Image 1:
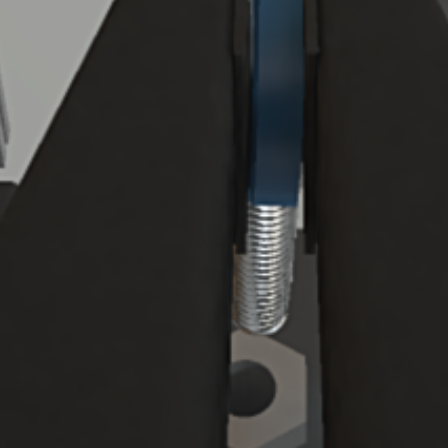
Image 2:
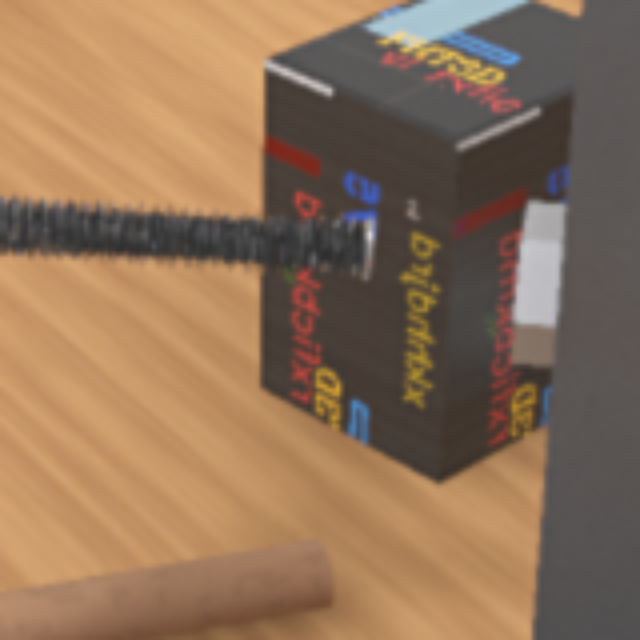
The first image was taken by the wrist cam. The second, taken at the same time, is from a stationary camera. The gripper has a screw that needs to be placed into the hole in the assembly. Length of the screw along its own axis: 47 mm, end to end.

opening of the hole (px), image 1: (245, 388)
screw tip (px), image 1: (258, 309)
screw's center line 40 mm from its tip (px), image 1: (275, 46)
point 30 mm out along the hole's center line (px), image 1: (239, 185)
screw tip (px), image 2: (372, 248)
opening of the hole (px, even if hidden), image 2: (520, 282)
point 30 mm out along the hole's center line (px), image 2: (133, 245)
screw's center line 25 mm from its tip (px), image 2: (46, 228)
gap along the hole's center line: 11.5 mm
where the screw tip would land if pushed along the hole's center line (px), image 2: (522, 263)
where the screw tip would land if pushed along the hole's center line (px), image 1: (259, 380)

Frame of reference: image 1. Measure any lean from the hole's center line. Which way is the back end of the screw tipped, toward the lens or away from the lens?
Toward the lens

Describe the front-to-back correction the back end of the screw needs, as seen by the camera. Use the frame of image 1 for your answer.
Leaning away from the camera

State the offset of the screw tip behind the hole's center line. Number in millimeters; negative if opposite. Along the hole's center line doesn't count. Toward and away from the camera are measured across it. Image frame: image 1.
0.8

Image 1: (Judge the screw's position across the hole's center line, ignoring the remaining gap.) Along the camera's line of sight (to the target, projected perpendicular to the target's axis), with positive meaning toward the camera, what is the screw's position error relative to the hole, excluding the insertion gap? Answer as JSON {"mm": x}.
{"mm": -0.8}

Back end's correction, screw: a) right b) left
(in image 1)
b

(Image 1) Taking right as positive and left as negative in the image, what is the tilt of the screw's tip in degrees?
-2°

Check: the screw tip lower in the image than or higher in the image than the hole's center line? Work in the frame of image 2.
higher

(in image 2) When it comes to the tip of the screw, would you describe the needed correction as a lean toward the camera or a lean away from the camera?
Toward

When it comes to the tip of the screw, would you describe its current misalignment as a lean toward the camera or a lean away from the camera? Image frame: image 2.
Away
